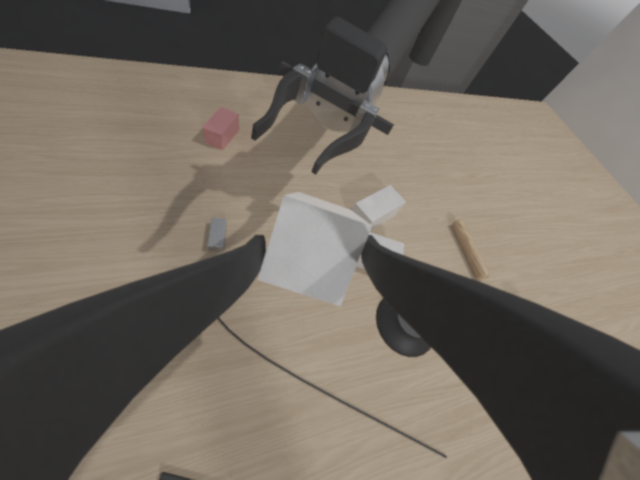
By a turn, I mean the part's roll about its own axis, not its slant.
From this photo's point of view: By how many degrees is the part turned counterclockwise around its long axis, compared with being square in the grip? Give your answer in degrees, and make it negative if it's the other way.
-19
